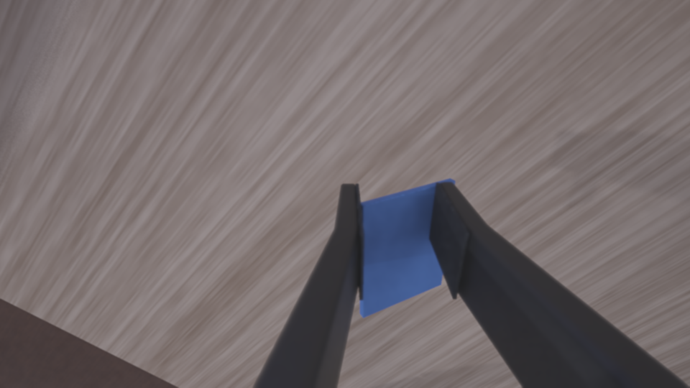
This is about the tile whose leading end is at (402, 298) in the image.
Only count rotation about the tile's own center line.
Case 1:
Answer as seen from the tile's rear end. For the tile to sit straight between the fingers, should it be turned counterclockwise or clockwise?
Clockwise

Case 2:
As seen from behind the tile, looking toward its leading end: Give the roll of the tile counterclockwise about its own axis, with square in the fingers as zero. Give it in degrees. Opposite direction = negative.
27

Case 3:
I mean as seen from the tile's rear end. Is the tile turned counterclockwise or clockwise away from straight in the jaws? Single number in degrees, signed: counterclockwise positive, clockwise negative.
27

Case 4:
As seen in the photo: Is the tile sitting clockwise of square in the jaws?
No

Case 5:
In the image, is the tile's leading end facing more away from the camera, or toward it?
Away
